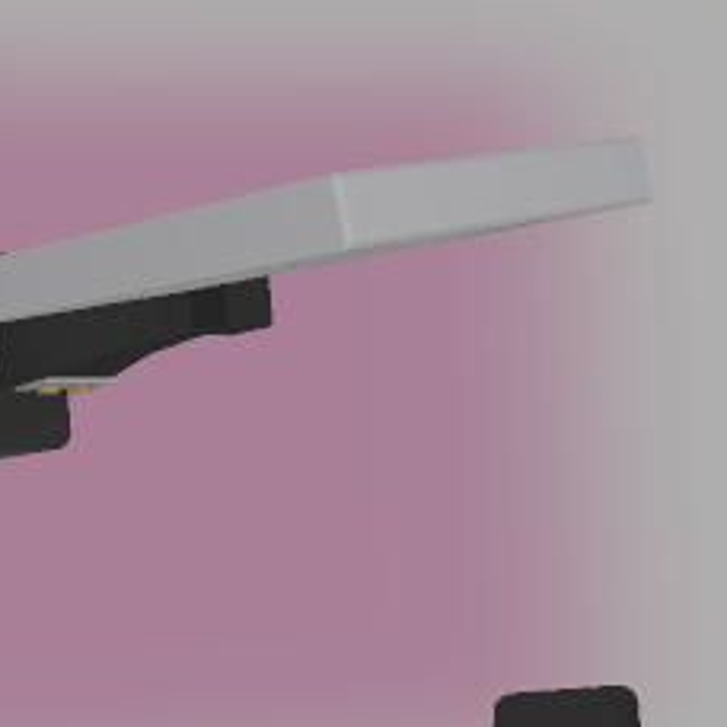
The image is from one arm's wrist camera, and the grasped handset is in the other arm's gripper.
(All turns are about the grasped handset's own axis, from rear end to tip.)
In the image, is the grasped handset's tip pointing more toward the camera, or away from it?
Toward
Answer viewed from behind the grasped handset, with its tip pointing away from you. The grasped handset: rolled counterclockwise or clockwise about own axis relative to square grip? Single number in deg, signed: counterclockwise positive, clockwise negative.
-10
